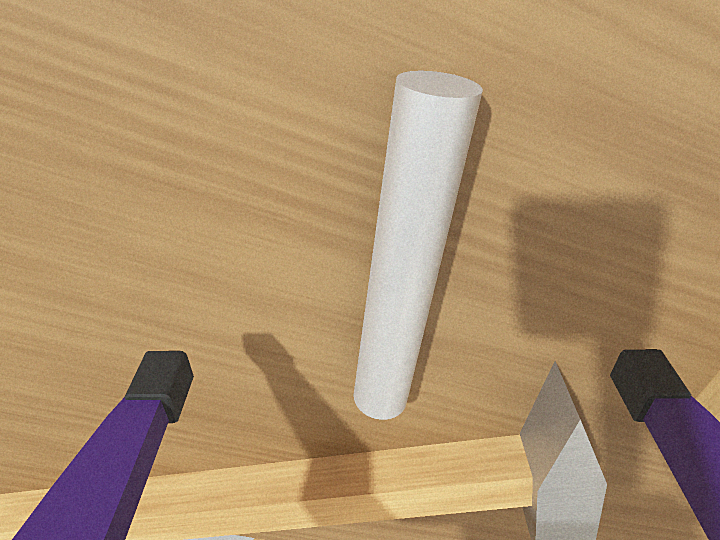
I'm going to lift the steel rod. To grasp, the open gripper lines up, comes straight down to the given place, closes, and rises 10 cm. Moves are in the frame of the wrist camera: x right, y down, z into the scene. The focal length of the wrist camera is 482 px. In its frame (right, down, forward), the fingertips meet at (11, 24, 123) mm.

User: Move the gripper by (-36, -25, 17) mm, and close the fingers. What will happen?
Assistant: It's held firmly, and lifts cleanly.

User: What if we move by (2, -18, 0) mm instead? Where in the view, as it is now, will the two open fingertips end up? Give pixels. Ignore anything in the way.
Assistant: (198, 295) and (621, 294)

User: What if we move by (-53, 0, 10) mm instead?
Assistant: (11, 357) and (402, 355)
